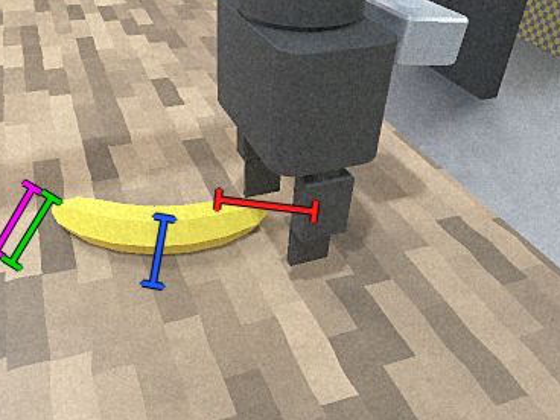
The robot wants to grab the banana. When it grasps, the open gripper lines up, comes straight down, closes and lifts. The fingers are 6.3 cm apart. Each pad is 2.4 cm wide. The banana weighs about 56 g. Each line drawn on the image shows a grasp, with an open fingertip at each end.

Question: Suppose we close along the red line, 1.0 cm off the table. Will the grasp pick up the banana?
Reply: No.
